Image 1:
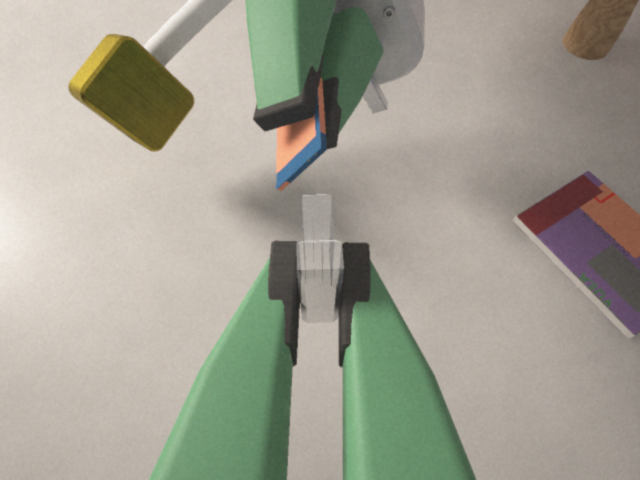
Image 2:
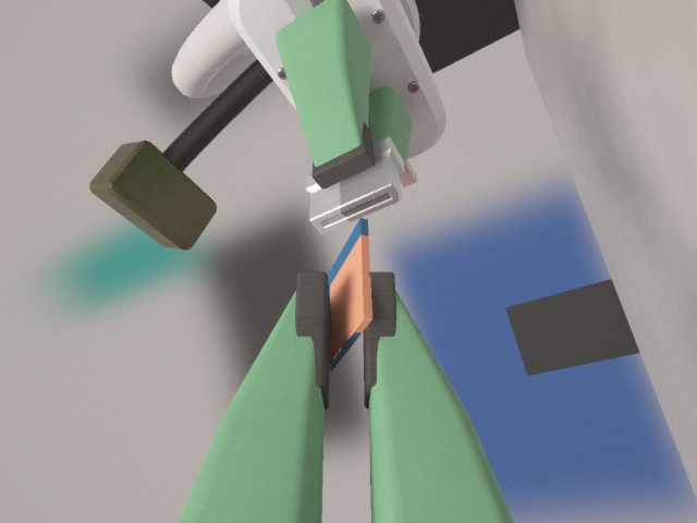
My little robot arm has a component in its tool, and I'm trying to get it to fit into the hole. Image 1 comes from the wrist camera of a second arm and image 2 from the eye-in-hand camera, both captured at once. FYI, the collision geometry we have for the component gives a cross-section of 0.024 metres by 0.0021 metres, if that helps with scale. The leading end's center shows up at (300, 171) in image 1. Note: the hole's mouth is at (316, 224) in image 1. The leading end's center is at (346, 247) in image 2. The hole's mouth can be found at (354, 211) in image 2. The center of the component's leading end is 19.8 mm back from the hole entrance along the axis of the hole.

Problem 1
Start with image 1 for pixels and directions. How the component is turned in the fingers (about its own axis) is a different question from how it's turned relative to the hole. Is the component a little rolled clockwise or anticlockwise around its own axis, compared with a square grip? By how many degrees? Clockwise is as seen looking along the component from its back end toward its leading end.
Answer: clockwise, 23°

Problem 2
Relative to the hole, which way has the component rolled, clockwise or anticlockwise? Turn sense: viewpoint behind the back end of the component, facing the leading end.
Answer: anticlockwise

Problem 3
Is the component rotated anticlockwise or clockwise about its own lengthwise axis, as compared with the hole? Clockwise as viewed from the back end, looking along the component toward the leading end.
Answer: anticlockwise
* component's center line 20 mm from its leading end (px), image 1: (299, 124)
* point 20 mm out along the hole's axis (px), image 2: (355, 257)
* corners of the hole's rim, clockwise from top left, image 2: (320, 222), (388, 193), (391, 198), (324, 227)
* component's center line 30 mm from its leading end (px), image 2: (346, 339)
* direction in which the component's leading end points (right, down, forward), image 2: [0.00, -0.74, 0.68]
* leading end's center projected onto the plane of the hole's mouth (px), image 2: (346, 201)
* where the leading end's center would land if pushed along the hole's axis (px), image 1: (301, 224)

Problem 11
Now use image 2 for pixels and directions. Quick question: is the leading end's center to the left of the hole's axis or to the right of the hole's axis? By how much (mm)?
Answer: left, 2 mm

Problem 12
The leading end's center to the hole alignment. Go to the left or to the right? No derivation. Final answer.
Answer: right

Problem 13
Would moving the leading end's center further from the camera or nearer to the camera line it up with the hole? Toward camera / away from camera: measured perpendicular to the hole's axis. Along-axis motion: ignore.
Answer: further

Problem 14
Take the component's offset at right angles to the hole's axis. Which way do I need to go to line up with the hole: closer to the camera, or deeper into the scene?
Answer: Deeper into the scene.
